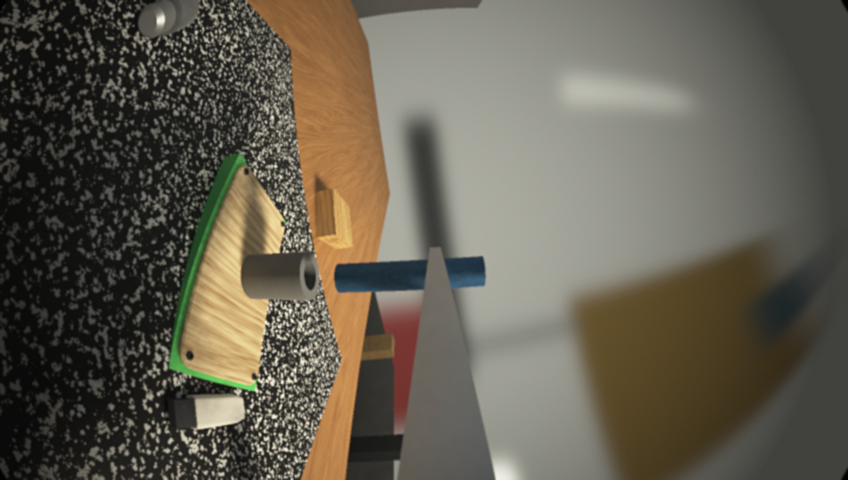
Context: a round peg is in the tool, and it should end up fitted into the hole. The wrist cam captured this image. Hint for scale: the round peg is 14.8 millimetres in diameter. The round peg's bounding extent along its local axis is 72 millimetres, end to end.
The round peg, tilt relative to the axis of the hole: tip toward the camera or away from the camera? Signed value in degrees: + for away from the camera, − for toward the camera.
0

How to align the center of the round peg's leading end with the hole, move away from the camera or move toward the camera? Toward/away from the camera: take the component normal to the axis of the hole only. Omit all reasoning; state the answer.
Away

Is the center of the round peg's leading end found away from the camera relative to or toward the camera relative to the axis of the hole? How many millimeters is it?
Toward, 4.6 mm

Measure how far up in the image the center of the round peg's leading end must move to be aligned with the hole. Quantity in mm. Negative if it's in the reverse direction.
+1.8

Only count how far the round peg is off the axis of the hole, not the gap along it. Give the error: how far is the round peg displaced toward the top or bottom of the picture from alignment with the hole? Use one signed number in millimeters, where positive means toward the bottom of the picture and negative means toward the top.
+1.8 mm
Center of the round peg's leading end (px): (338, 278)
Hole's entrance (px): (310, 275)
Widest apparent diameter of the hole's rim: 30 px
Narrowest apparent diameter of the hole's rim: 12 px
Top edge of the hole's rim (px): (309, 260)
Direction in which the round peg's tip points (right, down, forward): [-1.00, 0.06, 0.04]
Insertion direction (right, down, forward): [-1.00, 0.06, 0.04]
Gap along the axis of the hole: 18.0 mm
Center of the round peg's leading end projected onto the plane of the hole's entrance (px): (306, 279)
